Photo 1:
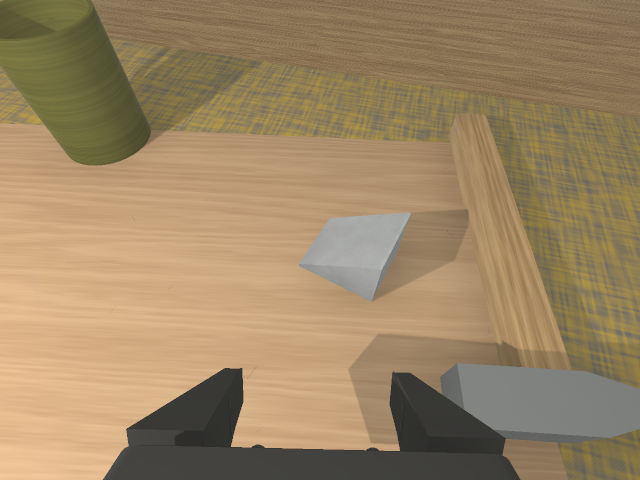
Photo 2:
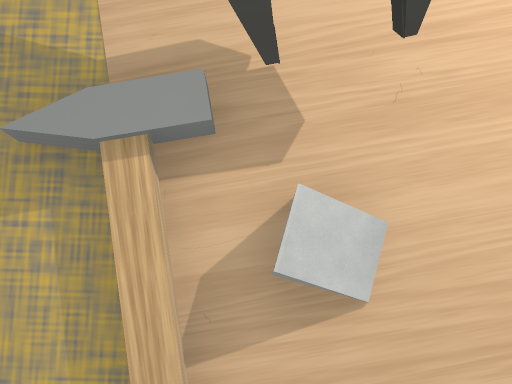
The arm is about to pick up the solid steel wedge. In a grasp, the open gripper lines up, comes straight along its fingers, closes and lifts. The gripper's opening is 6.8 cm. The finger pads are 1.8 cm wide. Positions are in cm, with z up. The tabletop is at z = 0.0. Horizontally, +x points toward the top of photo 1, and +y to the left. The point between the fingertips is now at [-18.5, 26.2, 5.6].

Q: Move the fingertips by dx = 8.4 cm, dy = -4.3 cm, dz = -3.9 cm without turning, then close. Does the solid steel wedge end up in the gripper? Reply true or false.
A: false

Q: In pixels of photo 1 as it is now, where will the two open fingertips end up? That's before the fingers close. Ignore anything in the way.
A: [330, 268] and [429, 270]

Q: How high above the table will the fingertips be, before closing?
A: 1.8 cm

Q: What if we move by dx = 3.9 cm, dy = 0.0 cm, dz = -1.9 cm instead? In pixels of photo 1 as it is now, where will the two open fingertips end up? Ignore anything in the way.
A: [257, 319] and [376, 322]

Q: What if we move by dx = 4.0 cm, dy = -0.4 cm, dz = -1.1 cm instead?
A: [263, 311] and [386, 314]

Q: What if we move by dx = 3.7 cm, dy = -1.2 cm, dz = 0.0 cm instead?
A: [275, 309] and [405, 312]
